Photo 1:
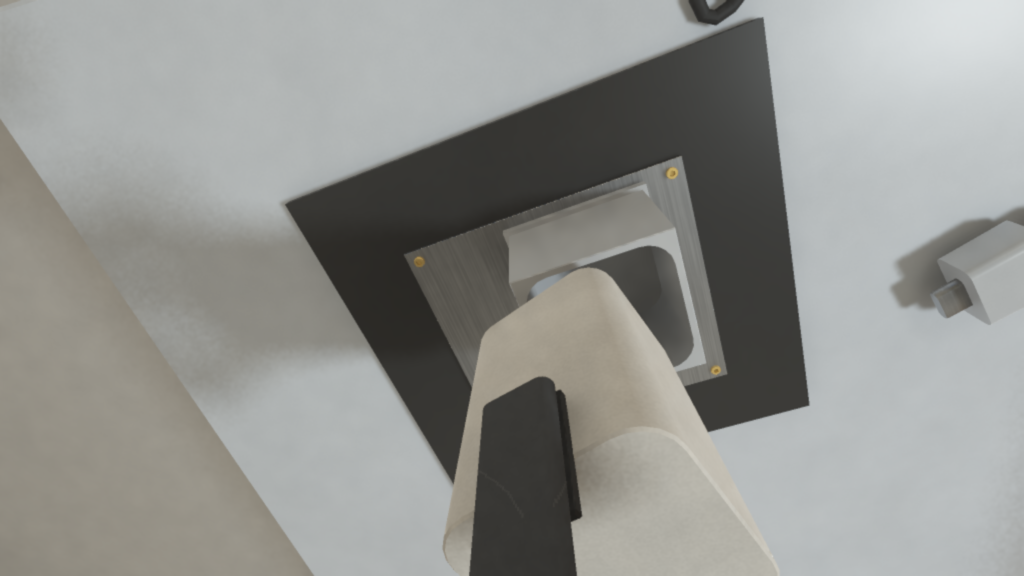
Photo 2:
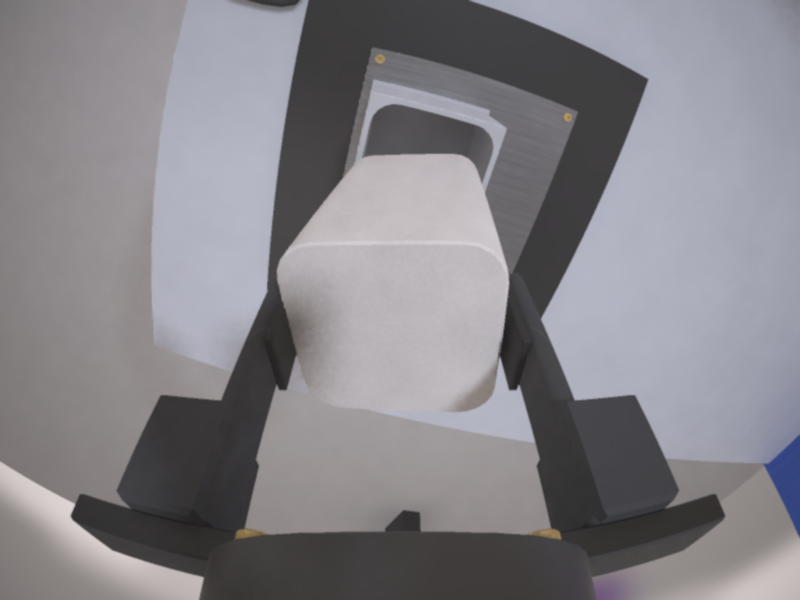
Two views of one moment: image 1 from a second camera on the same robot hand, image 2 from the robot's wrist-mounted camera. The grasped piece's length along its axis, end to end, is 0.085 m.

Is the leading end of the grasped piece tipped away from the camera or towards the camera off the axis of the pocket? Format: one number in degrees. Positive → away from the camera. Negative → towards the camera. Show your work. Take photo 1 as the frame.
If it were straight, the grasped piece would be seen about 36° from end-on
It's seen about 30° from end-on
Its back end leans 36 - 30 = 6° towards the camera, so its leading end points away from the camera
So: +6
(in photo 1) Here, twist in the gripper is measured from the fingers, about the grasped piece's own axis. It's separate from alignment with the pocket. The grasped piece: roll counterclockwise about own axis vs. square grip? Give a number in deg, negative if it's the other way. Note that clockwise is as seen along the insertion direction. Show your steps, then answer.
Across its leading end, its midline runs from x=515, y=391 to x=637, y=315
Square in the fingers, that would run from x=513, y=389 to x=639, y=318
So it's rolled about 3° counterclockwise
So: +3
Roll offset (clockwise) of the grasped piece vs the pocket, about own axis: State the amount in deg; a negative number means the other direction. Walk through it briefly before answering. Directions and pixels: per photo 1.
Across its leading end, its midline runs from x=515, y=391 to x=637, y=315
Matched to the pocket, that would run from x=505, y=375 to x=646, y=333
So it's rolled about 17° counterclockwise
So: -17
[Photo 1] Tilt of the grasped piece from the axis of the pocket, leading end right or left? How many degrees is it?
0°
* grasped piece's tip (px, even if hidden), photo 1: x=574, y=355
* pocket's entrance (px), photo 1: x=612, y=325
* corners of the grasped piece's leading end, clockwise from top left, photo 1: x=471, y=341, x=595, y=257, x=676, y=369, x=556, y=438
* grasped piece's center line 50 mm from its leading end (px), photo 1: x=590, y=448
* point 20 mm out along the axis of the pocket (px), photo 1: x=623, y=356
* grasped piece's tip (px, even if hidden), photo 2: x=414, y=214
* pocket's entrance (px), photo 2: x=422, y=172
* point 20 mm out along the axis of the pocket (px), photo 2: x=425, y=187
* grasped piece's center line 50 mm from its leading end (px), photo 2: x=405, y=271
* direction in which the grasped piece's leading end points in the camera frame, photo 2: [0.10, -0.55, 0.83]
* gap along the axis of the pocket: 11.0 mm
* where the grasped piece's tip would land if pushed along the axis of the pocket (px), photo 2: x=413, y=205
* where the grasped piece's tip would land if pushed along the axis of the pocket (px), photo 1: x=571, y=338
